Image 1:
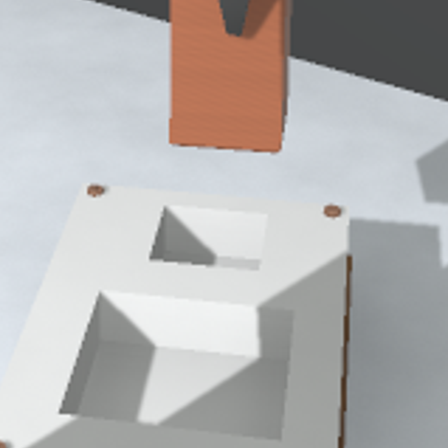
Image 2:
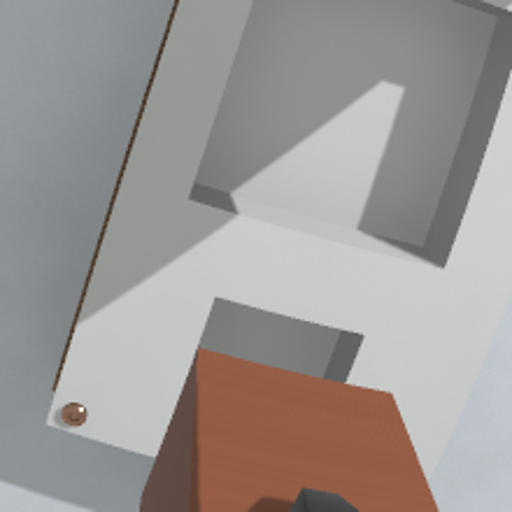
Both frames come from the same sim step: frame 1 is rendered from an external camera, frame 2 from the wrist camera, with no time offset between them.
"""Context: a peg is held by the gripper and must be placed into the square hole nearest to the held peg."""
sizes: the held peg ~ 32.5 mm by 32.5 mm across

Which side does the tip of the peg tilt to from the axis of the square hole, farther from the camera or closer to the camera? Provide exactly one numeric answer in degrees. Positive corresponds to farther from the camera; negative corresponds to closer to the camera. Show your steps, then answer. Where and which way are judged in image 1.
If it were straight, the peg would be seen about 63° from end-on
It's seen about 67° from end-on
Its rear end leans 67 - 63 = 4° farther from the camera, so its tip points closer to the camera
Answer: -4
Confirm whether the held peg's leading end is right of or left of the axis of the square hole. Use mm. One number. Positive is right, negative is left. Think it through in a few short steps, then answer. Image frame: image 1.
Tip at (230, 129), square hole at (209, 236)
Gap along the axis ≈ 42.7 mm
Pushed straight in, it lands at (227, 251)
Its miss has a component of 18.2 px right
Scale that way ≈ 3.18 px/mm
Offset = 18.2 / 3.18 = 5.7 mm
Answer: 5.7
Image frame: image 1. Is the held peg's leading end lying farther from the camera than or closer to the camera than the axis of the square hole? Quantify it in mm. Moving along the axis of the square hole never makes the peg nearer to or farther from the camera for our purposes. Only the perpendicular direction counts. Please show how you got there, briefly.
Image 1: tip at (230, 129), square hole at (209, 236)
Image 2: tip at (263, 445), square hole at (266, 383)
Let g be the gap along the axis, d the offset away from image 1's camera, and s the offset to the right in image 1
s ≈ 5.7 mm
In image 1 it looks 31.9 mm out along the axis: 0.85 g + 0.52 d = 31.9
In image 2 it looks 10.8 mm out along the axis: 0.46 g + 0.83 d - 0.32 s = 10.8
Solving: g = 42.7 mm, d = -8.5 mm
Answer: 8.5 mm closer
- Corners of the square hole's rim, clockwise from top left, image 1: (164, 204), (267, 214), (259, 270), (148, 259)
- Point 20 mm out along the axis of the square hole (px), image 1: (210, 181)
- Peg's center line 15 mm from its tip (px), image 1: (231, 83)
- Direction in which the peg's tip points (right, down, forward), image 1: [0.01, 0.96, 0.27]
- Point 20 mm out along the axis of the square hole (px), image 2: (273, 427)
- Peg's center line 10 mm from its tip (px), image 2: (266, 481)
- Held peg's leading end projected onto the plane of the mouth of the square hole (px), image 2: (249, 345)
